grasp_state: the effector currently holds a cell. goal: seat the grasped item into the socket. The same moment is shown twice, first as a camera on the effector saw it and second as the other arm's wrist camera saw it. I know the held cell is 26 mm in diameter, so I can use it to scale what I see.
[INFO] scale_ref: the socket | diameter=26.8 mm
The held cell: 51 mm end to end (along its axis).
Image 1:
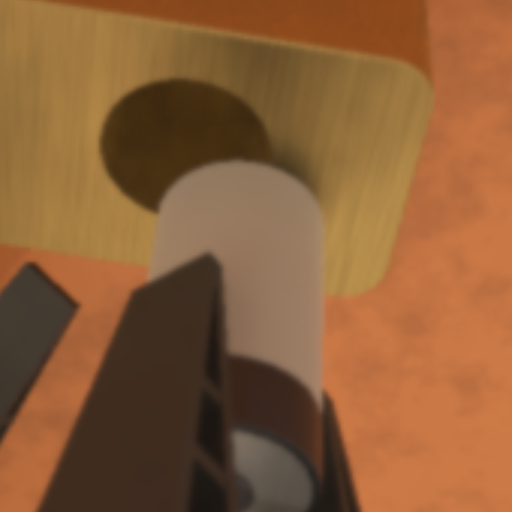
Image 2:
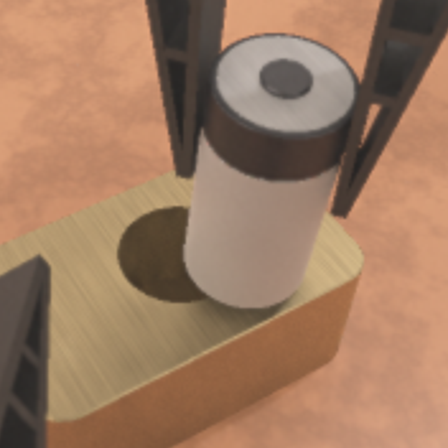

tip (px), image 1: [240, 224]
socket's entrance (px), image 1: [185, 152]
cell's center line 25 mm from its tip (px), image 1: [230, 341]
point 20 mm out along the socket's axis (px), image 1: [168, 234]
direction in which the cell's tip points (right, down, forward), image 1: [0.04, -0.64, 0.77]
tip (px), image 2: [245, 258]
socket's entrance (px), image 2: [178, 252]
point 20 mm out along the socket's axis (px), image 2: [181, 190]
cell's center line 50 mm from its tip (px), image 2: [285, 81]
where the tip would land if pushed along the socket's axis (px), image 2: [244, 266]
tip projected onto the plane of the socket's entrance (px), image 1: [242, 214]
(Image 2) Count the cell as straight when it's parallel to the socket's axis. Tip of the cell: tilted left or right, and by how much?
Left by 3°
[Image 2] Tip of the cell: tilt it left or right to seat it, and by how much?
Right by 3°
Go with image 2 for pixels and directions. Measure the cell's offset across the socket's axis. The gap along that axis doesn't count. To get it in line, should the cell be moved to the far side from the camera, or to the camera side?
To the far side from the camera, 2.1 mm.
